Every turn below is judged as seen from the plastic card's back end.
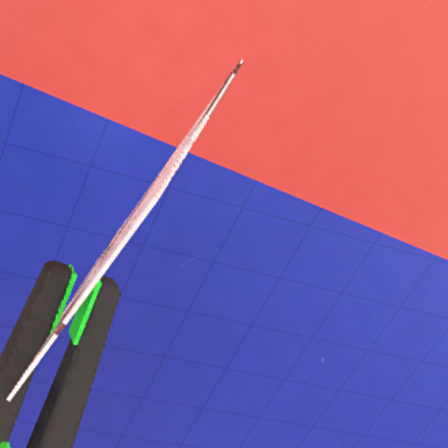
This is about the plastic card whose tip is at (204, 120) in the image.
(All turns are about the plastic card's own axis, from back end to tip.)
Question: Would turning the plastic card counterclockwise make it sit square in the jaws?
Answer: no
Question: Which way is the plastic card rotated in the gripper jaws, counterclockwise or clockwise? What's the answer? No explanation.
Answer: counterclockwise
